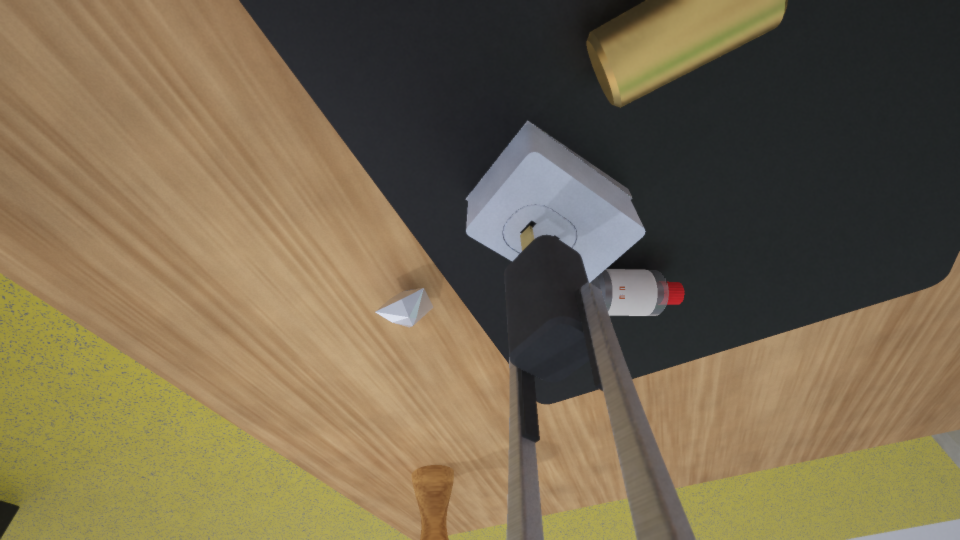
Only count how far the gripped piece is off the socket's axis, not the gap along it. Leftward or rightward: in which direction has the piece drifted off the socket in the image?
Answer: Leftward

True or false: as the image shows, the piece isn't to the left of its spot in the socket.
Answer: False

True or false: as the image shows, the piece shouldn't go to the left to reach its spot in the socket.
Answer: True

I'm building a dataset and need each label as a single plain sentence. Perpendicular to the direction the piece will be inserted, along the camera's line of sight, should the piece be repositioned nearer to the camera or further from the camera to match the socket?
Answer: It should be repositioned nearer to the camera.
